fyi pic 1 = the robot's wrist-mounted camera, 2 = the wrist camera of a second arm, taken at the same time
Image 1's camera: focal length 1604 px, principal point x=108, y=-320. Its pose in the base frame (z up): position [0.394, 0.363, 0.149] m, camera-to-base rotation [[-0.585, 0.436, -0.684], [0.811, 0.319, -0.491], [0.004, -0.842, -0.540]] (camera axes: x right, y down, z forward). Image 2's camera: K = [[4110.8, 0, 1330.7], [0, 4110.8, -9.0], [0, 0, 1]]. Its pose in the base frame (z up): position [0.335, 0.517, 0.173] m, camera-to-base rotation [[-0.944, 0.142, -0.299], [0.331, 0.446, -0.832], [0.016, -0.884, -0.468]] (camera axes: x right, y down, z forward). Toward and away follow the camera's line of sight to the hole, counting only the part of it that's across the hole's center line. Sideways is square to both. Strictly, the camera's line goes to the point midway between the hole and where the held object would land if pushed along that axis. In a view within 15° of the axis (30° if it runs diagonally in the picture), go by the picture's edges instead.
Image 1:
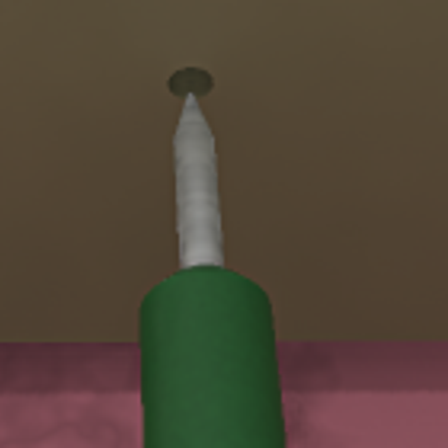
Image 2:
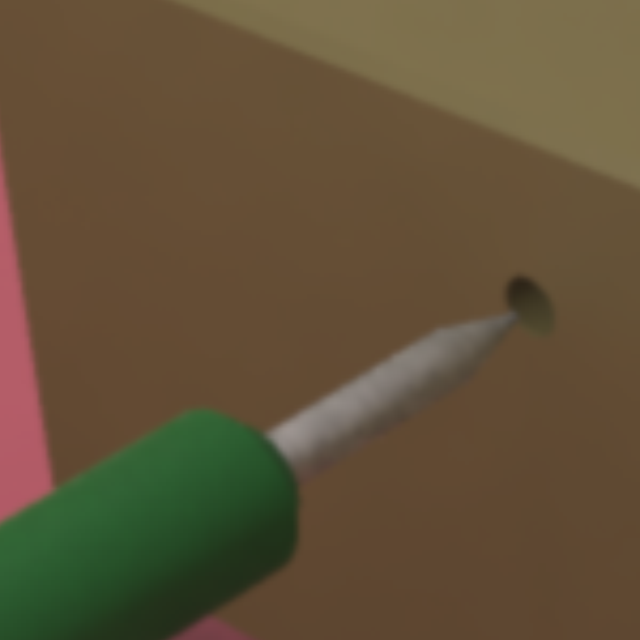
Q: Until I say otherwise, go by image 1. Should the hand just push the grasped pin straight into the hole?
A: Yes. It's lined up and straight, so push it straight in.
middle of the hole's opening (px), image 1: x=190, y=83
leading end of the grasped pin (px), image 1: x=190, y=94
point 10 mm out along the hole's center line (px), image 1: x=197, y=176
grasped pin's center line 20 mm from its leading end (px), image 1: x=204, y=295
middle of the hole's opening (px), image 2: x=530, y=306
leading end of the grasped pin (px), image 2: x=515, y=317
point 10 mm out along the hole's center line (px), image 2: x=404, y=384
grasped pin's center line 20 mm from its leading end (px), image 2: x=253, y=478
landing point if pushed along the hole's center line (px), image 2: x=529, y=308
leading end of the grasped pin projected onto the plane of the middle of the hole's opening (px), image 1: x=189, y=84

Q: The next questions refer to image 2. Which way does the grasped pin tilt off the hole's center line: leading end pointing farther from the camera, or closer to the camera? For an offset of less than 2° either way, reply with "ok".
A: ok
